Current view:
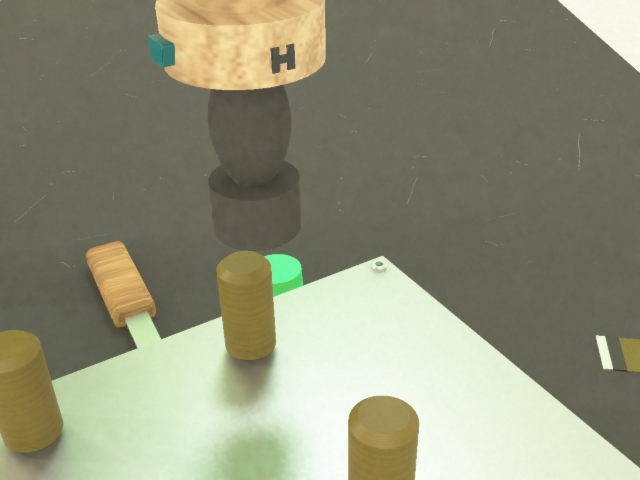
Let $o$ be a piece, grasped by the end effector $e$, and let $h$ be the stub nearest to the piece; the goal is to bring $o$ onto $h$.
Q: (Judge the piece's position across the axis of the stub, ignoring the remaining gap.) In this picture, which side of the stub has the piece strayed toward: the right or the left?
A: It has strayed toward the right.

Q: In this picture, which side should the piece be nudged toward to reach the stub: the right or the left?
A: It should be nudged toward the left.

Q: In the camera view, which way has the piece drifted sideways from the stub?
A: To the right

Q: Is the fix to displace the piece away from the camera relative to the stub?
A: Yes

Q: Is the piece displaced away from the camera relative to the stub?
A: No
